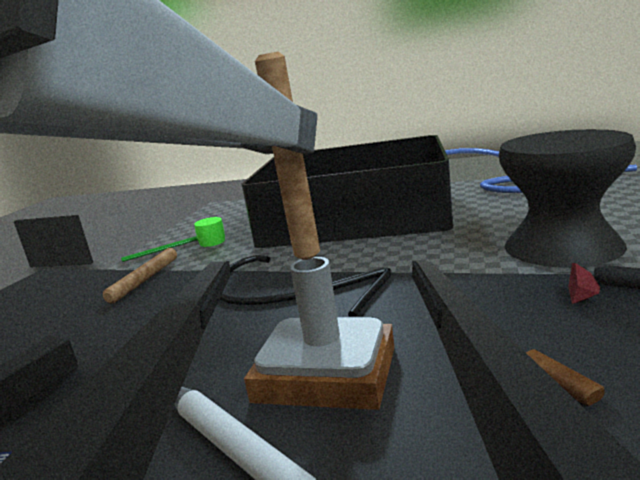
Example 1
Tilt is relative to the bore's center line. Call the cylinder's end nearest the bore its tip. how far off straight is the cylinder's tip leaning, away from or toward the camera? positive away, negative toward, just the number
+2.5°
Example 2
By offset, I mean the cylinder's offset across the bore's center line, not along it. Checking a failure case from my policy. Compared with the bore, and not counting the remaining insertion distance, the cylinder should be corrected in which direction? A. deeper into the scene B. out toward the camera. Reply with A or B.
A
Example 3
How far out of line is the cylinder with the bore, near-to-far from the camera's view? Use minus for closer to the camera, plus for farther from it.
-5.4 mm
